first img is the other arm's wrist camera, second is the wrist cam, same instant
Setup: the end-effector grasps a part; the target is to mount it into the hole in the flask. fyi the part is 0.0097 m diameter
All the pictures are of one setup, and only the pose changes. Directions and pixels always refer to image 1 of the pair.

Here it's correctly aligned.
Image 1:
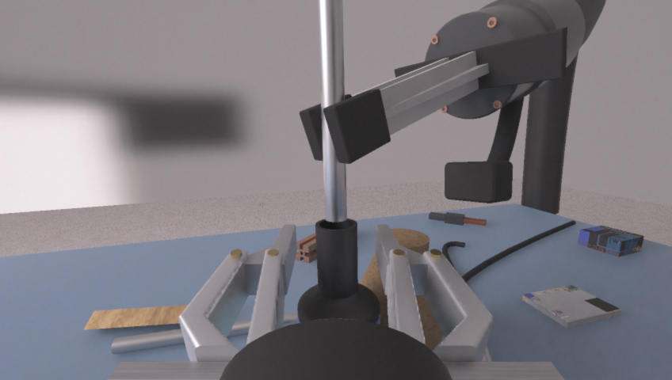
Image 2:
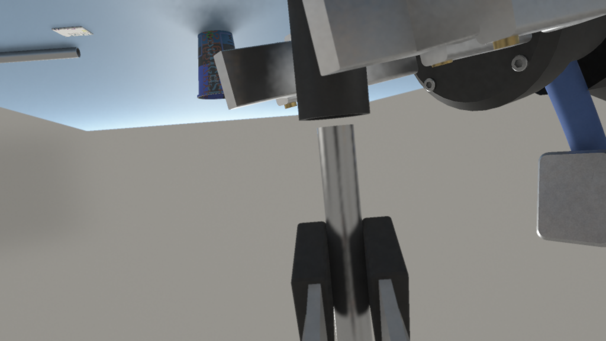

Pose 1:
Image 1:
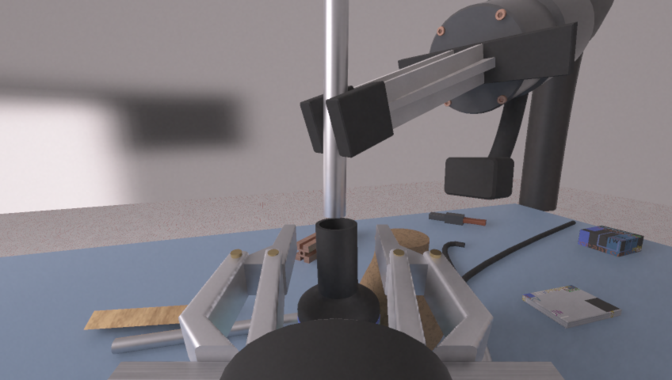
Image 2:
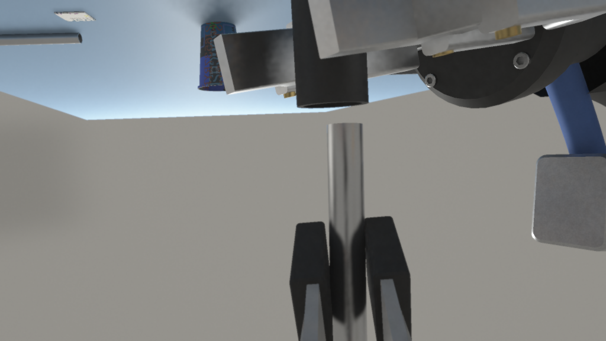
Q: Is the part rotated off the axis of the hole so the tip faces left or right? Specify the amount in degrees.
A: 2° left

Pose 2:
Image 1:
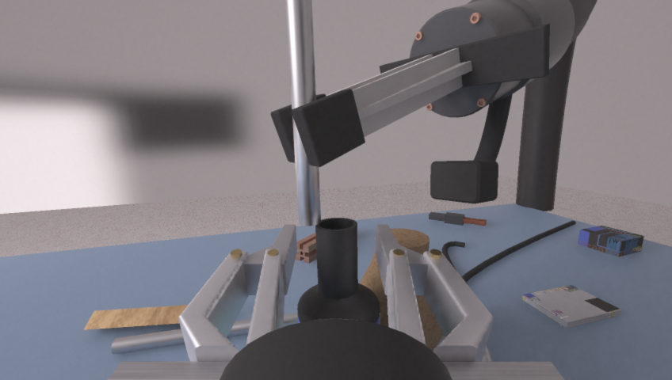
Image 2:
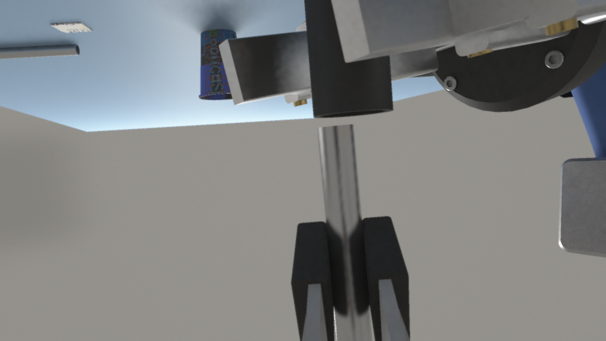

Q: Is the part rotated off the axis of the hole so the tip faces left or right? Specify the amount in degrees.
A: 0°
